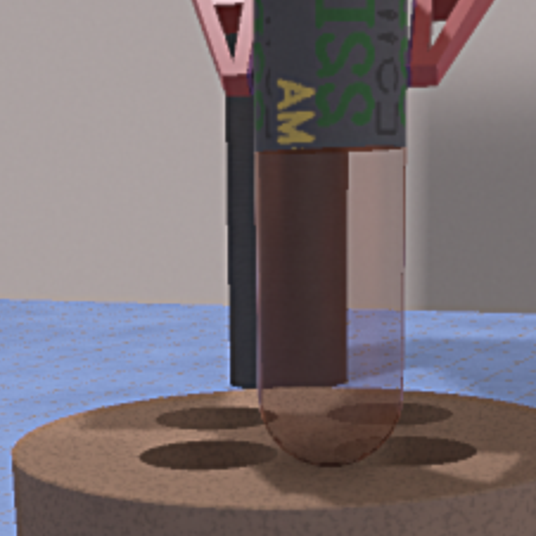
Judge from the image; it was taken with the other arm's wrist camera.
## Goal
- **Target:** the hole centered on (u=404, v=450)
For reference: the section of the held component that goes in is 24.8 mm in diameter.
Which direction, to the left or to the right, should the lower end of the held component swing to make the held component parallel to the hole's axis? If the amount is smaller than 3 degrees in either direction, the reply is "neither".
neither
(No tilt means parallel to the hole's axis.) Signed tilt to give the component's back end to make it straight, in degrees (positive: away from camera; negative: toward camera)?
-2°
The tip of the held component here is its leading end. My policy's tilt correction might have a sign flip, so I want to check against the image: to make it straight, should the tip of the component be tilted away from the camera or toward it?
The tip should be tilted away from the camera.
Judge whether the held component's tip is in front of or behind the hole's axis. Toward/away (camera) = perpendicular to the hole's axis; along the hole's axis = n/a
in front
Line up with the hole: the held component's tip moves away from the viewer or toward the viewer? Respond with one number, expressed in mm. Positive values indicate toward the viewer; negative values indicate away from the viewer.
-12.4
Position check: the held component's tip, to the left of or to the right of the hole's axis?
left
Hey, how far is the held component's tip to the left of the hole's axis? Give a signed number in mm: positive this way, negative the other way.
+12.9
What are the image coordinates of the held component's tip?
(330, 465)
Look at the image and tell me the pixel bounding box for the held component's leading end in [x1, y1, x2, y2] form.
[316, 462, 344, 467]
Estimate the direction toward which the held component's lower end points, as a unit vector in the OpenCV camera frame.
[0.03, 0.97, 0.24]
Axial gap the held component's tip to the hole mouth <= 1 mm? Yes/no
yes
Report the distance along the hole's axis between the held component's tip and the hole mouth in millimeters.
0.3 mm
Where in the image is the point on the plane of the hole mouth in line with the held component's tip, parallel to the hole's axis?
(330, 466)
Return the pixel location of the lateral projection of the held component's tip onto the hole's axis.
(404, 449)
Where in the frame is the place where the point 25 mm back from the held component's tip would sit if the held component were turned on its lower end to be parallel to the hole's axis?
(329, 319)
